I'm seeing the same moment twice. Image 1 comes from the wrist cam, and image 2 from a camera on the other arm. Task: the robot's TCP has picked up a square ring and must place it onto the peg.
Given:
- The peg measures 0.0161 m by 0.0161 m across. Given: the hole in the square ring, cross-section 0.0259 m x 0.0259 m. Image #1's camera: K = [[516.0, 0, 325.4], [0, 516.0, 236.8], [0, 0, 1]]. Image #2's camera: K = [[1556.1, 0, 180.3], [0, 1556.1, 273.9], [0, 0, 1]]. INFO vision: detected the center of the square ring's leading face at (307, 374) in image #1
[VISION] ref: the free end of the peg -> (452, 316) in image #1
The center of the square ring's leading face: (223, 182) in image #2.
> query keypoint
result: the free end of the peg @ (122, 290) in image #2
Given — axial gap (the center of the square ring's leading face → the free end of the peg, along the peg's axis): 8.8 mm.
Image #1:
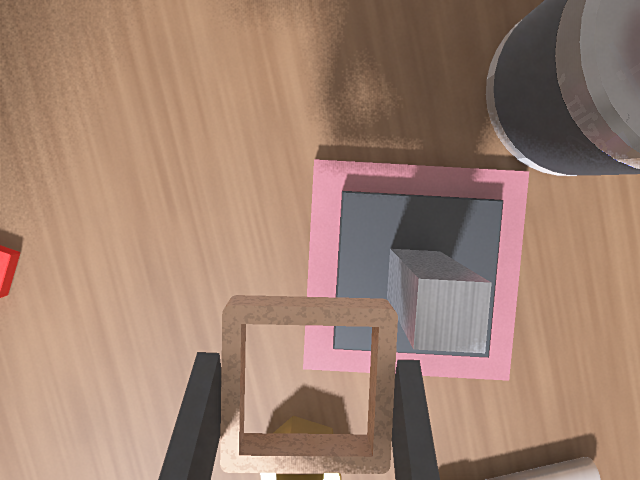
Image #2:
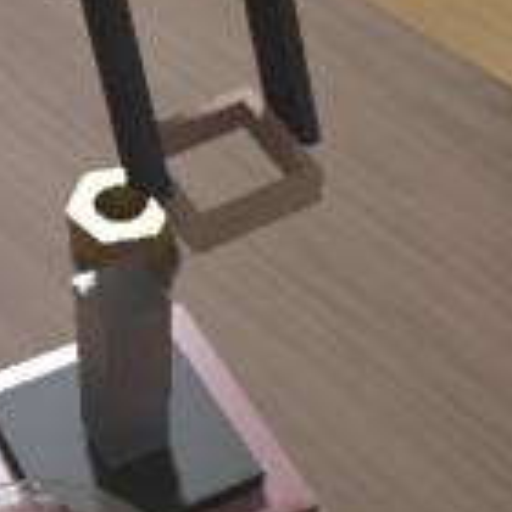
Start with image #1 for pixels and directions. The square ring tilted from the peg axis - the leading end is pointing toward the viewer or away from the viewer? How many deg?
toward, 1°

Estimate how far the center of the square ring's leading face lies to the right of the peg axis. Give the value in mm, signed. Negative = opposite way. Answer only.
-33.3

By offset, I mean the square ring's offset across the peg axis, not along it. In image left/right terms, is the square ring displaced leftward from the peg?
Yes

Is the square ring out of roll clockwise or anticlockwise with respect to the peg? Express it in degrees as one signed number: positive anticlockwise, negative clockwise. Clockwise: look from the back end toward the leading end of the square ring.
1

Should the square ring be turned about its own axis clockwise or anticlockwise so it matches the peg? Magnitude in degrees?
clockwise, 1°
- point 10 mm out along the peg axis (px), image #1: (464, 328)
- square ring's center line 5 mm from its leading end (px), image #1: (308, 383)
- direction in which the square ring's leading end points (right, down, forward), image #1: [-0.05, -0.11, 0.99]
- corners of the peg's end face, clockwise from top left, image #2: (73, 278), (138, 254), (172, 302), (105, 328)
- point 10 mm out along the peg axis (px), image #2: (121, 259)
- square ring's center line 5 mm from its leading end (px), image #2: (222, 166)
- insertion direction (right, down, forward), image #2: [-0.01, 0.67, 0.74]
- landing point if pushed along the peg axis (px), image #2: (221, 209)
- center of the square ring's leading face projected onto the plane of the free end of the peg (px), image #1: (309, 359)
